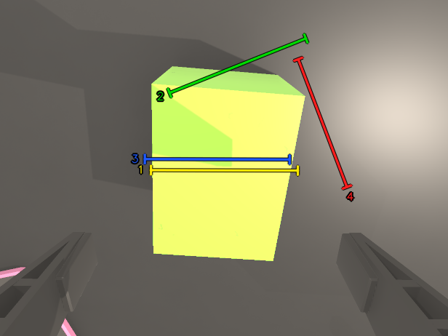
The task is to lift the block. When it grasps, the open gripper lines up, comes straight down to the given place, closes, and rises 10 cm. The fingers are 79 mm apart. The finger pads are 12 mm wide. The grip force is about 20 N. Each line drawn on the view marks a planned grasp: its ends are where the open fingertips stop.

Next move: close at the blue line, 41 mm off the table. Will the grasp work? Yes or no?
Yes
